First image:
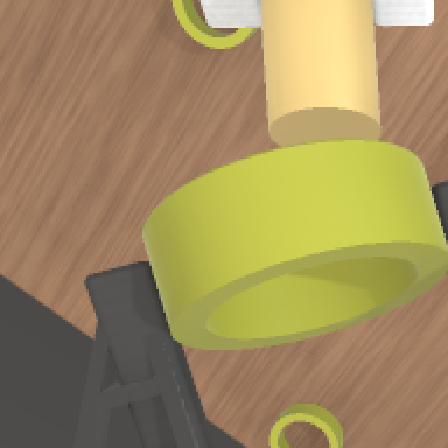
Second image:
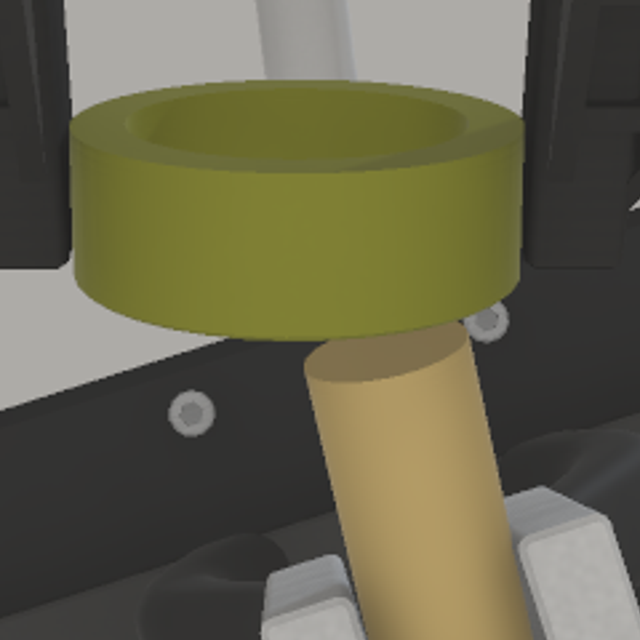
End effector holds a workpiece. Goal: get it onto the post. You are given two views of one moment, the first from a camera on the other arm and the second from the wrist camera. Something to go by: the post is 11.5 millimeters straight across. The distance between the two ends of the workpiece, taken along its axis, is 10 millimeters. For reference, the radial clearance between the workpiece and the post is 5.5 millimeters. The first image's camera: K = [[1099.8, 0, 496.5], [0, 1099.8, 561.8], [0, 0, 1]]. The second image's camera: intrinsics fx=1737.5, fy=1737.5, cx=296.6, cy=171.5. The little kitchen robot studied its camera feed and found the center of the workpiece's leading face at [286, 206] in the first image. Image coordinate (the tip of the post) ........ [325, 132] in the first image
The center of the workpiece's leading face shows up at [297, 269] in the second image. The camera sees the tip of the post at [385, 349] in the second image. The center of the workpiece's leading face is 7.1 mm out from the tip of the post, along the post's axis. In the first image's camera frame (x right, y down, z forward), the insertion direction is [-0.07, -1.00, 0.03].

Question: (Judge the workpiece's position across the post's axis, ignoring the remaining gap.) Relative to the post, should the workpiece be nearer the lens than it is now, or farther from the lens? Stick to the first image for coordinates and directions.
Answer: Nearer

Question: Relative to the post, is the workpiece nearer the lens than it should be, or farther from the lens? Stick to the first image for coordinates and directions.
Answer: Farther

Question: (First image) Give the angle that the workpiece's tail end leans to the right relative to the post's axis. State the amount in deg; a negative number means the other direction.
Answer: 13
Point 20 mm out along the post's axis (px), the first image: [338, 324]
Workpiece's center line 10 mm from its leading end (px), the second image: [297, 123]
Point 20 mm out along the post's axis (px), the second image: [322, 66]
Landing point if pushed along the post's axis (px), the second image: [320, 368]
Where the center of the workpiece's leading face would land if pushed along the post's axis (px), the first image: [281, 138]

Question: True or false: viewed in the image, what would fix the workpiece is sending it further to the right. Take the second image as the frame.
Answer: True
